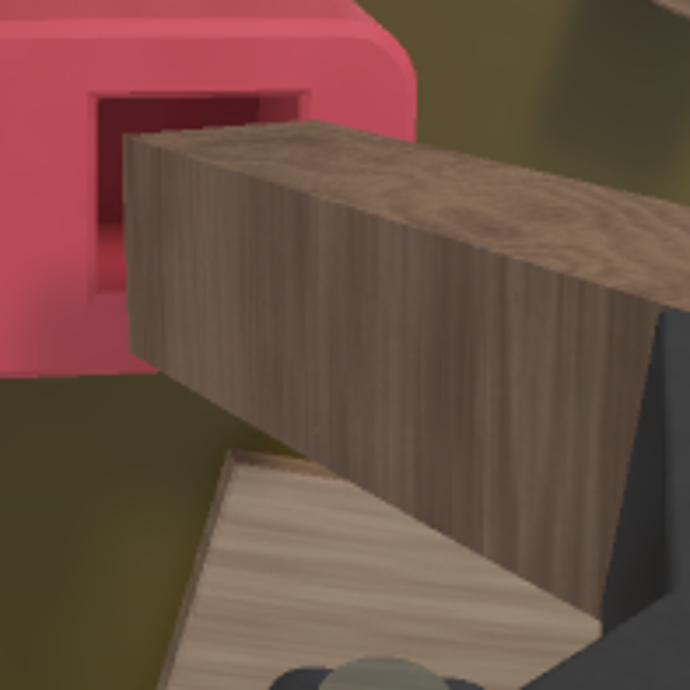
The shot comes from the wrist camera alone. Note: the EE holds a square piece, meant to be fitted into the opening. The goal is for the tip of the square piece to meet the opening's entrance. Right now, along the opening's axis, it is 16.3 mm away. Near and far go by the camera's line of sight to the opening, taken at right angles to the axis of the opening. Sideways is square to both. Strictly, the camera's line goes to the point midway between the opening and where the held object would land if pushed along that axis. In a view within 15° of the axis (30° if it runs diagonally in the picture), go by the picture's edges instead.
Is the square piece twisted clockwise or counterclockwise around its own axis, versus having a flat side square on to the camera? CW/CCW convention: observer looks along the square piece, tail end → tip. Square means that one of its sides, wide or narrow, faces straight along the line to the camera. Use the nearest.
Counterclockwise
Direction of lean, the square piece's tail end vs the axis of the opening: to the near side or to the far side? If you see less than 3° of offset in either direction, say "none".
none
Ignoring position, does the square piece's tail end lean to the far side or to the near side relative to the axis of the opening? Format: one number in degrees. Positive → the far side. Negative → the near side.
-1
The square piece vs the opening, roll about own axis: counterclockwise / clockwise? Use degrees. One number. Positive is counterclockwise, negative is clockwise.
0
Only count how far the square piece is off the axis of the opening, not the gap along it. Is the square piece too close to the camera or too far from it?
Too close
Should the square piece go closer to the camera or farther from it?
Farther
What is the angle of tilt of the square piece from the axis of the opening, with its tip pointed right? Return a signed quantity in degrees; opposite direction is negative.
-19
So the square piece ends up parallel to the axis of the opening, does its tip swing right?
Yes
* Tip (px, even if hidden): (220, 232)
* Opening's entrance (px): (197, 198)
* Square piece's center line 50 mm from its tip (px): (520, 348)
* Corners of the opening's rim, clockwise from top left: (97, 101), (302, 98), (293, 289), (96, 296)
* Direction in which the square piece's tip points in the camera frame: [-0.56, -0.14, 0.82]
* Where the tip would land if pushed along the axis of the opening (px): (196, 181)
